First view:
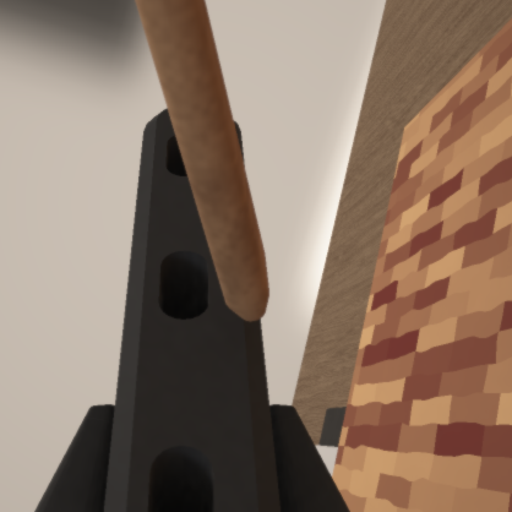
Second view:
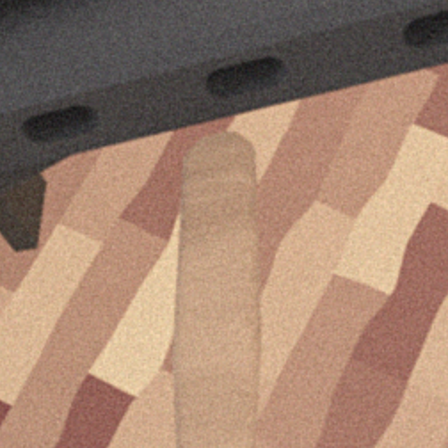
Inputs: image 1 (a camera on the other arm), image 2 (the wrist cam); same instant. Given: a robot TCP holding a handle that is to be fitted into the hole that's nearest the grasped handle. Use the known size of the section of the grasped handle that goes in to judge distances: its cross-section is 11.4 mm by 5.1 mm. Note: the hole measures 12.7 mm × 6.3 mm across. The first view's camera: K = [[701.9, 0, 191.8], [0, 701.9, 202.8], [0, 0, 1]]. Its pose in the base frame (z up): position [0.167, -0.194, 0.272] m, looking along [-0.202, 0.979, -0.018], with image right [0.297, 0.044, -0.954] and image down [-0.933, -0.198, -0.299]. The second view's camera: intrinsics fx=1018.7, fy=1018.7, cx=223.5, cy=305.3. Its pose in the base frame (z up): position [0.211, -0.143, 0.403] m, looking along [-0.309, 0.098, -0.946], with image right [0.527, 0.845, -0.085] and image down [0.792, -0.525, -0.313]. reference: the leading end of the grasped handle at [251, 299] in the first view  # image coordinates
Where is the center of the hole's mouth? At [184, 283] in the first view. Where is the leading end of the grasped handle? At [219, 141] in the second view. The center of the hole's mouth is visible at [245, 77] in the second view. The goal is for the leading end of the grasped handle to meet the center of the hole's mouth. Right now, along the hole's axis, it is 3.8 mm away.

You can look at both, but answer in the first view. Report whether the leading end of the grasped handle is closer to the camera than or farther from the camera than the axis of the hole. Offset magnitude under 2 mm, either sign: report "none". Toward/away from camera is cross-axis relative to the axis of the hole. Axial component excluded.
Closer

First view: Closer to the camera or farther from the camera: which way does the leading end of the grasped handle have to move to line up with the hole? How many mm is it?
6 mm farther

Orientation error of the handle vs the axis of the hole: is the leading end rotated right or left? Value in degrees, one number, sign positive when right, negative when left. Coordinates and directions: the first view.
14

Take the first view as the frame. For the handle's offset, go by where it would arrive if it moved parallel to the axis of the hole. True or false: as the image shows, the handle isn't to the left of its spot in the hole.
True
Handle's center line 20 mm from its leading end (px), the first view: [215, 164]
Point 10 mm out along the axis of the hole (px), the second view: [250, 127]
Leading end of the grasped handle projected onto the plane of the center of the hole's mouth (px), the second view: [218, 123]
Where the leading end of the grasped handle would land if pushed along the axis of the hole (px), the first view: [250, 321]
